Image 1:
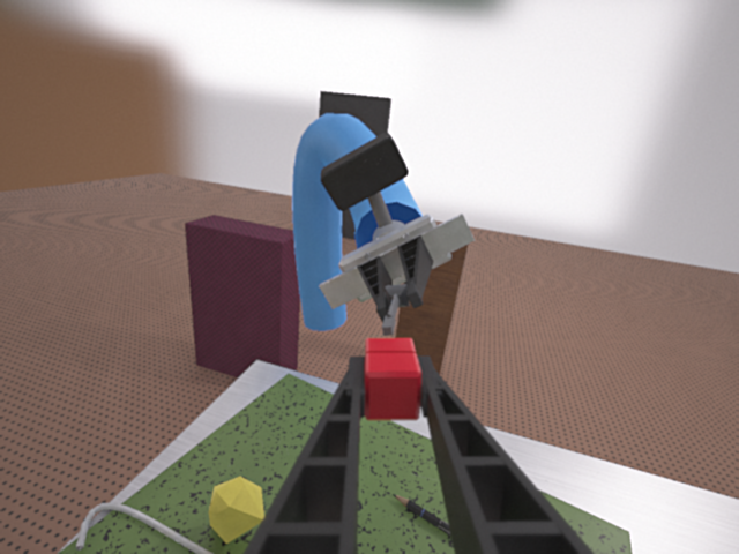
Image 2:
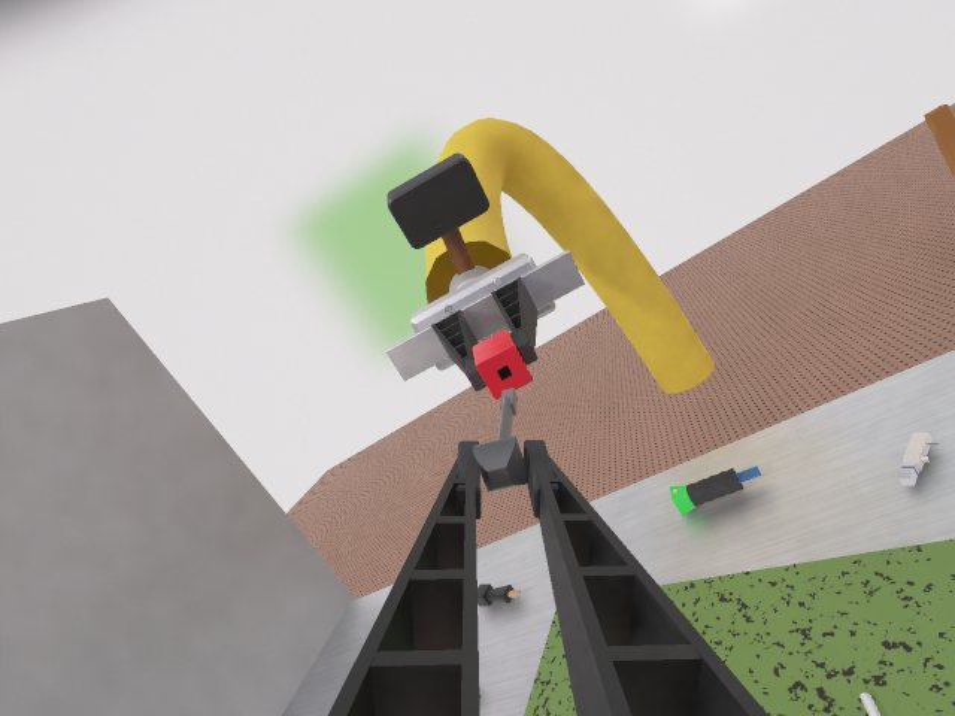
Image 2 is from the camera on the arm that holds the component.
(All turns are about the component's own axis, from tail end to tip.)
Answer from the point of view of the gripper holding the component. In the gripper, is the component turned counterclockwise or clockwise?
counterclockwise

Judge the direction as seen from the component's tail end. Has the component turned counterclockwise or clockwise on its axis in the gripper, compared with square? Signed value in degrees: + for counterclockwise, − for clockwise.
18

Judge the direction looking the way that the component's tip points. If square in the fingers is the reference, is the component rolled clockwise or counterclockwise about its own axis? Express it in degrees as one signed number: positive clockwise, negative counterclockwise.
-18

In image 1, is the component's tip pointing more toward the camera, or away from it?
toward
